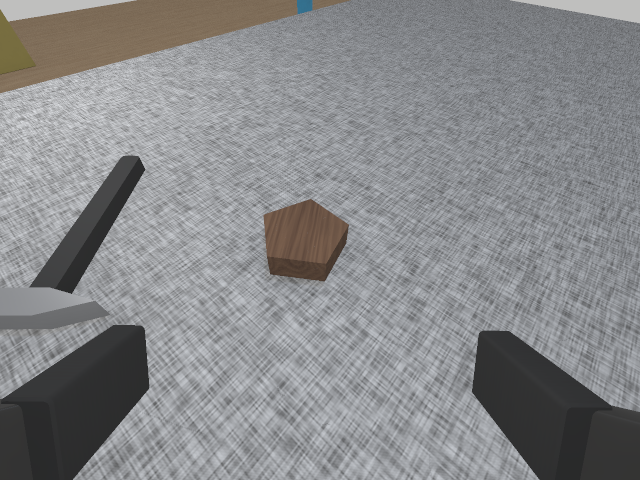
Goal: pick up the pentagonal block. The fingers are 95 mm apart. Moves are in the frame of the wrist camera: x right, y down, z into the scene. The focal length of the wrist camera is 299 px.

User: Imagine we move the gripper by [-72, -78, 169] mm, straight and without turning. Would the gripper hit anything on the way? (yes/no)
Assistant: no

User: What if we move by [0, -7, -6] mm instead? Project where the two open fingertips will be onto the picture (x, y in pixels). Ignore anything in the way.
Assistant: [135, 339] and [485, 344]

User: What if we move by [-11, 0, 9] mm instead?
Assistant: [129, 346] and [424, 350]
